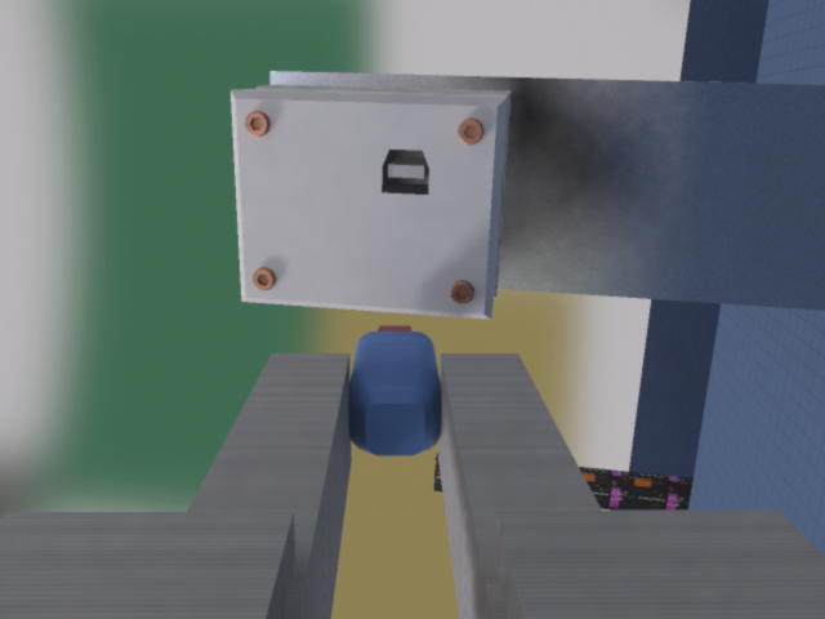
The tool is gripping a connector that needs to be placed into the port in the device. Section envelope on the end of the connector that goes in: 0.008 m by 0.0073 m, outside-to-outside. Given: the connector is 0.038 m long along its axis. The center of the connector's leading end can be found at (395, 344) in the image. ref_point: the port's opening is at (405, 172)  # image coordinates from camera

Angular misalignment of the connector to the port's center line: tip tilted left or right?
left
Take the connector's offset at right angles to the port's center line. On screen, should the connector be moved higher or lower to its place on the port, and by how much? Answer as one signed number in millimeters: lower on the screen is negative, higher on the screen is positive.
+31 mm
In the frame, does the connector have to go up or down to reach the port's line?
It has to go up in the frame.
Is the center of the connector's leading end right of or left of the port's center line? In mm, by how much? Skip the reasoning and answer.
left, 1 mm
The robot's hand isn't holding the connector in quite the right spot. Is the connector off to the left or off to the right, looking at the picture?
It's off to the left.
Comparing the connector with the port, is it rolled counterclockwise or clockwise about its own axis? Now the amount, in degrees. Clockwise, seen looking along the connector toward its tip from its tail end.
counterclockwise, 1°
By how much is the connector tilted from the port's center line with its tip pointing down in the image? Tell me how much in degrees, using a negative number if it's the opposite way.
+4
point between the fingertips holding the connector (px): (395, 404)
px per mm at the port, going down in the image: 5.8
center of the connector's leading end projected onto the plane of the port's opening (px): (398, 337)
